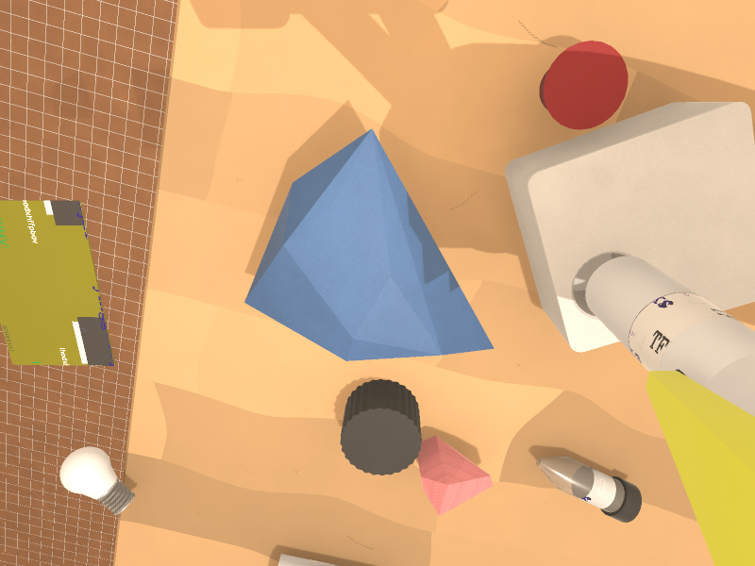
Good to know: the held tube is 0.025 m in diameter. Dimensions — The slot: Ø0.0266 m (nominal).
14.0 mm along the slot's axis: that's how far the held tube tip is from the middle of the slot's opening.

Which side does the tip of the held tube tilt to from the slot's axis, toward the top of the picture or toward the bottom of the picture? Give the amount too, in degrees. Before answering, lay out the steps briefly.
Tip at (619, 288)
50 mm back along its center line: (707, 360)
If it were straight, that would be at (702, 355)
The difference has a component of 5.0 px toward the bottom of the picture
At about 3.5 px/mm, that's 5.0 / 3.5 = 1.4 mm
Its rear end leans asin(1.4 / 50) = 2° that way, so its tip points toward the top of the picture
=> Up, 2°
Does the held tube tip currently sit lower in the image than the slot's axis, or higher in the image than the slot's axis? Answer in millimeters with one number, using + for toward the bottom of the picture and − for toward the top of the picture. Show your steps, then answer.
Tip at (619, 288), slot at (608, 286)
Gap along the axis ≈ 14.0 mm
Pushed straight in, it lands at (603, 275)
Its miss has a component of 11.3 px toward the top of the picture
Scale that way ≈ 2.48 px/mm
Offset = 11.3 / 2.48 = 4.6 mm
=> -4.6
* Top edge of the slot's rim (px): (614, 253)
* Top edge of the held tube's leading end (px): (625, 258)
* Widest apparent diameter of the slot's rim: 73 px
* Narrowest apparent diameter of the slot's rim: 61 px
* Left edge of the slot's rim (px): (574, 286)
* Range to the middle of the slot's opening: 21.0 cm
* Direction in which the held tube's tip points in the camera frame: [0.00, -0.37, 0.93]
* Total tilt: 2°
